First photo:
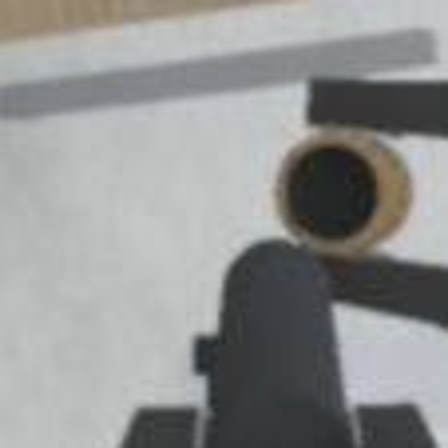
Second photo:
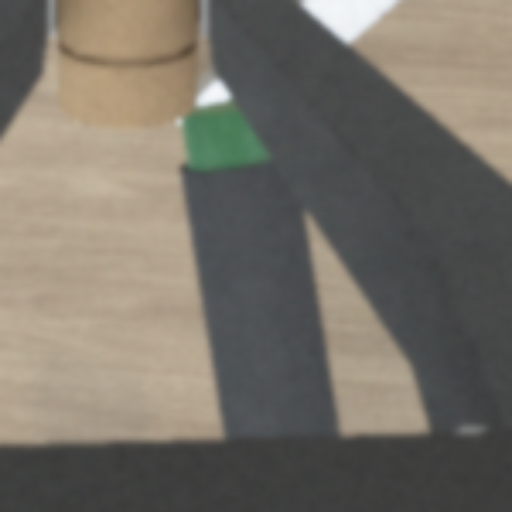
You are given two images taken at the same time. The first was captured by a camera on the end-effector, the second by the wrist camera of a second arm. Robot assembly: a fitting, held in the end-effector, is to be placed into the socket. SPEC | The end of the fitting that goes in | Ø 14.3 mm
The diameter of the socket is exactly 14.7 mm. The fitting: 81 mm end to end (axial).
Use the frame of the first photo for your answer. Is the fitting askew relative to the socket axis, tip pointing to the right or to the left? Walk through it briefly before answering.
Tip at (275, 280)
50 mm back along its center line: (277, 377)
If it were straight, that would be at (180, 303)
The difference has a component of 90.5 px to the right
At about 7.47 px/mm, that's 90.5 / 7.47 = 12.1 mm
Its rear end leans asin(12.1 / 50) = 14° that way, so its tip points to the left
Answer: left

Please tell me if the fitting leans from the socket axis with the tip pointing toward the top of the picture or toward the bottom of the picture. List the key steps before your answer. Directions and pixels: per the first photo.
Tip at (275, 280)
50 mm back along its center line: (277, 377)
If it were straight, that would be at (180, 303)
The difference has a component of 73.9 px toward the bottom of the picture
At about 7.8 px/mm, that's 73.9 / 7.8 = 9.5 mm
Its rear end leans asin(9.5 / 50) = 11° that way, so its tip points toward the top of the picture
Answer: up

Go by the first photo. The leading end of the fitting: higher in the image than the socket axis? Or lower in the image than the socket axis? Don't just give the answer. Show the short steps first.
Tip at (275, 280), socket at (331, 193)
Gap along the axis ≈ 3.1 mm
Pushed straight in, it lands at (280, 279)
Its miss has a component of 86.1 px toward the bottom of the picture
Scale that way ≈ 6.37 px/mm
Offset = 86.1 / 6.37 = 13.5 mm
Answer: lower
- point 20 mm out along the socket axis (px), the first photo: (302, 194)
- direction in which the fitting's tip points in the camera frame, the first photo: [-0.06, -0.37, 0.93]
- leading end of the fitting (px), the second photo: (228, 105)
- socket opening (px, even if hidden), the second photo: (128, 103)
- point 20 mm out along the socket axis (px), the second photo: (128, 235)
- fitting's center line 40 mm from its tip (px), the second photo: (272, 377)
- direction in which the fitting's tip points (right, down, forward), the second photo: [-0.16, -0.99, -0.03]
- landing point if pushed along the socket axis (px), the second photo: (228, 84)

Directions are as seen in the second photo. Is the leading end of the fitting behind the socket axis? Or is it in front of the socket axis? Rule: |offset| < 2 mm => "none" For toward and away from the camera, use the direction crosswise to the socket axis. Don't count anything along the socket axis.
behind

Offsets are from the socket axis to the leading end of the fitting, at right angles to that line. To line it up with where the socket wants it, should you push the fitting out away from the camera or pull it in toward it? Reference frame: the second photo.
Pull in
